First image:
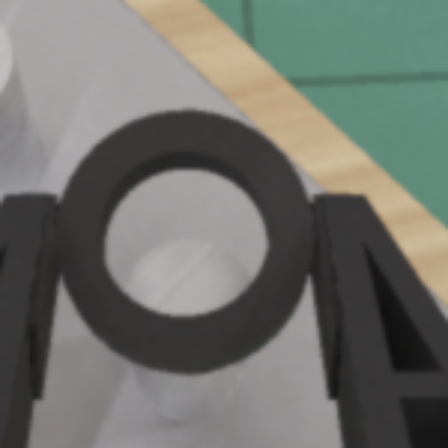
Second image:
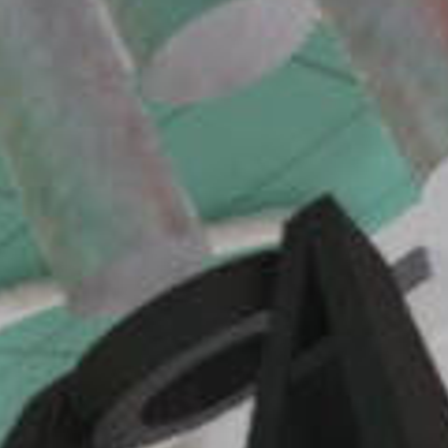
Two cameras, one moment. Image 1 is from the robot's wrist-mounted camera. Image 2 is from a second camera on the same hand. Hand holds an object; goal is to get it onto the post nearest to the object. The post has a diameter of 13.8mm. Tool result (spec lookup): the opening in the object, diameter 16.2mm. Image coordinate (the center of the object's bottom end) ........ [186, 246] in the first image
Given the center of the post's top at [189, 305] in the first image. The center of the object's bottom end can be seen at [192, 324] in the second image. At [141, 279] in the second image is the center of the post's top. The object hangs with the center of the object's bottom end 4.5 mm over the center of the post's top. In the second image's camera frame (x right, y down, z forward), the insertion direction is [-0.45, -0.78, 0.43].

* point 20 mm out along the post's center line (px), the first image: [190, 260]
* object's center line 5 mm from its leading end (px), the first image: [184, 232]
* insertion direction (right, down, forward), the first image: [0.00, 0.40, 0.92]
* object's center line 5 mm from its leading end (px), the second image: [217, 372]
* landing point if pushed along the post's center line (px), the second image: [172, 282]
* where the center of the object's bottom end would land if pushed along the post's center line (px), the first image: [186, 257]
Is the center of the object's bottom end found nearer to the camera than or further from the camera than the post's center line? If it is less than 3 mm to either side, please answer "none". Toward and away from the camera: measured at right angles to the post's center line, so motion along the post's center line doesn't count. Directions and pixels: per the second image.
further
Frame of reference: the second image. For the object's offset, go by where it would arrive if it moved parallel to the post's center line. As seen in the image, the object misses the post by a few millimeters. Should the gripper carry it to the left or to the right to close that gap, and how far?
To the left, 2.4 mm
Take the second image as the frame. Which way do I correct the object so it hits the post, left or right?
left
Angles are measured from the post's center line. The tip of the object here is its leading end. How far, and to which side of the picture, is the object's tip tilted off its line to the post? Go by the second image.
3° to the left
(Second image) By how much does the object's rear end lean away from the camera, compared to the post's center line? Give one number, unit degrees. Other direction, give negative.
1
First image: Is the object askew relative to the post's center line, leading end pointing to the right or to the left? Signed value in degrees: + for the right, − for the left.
2
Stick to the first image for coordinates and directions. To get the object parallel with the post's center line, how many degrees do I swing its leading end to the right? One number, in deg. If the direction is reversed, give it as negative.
-2
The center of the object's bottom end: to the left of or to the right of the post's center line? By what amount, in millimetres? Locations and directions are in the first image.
left, 0.4 mm
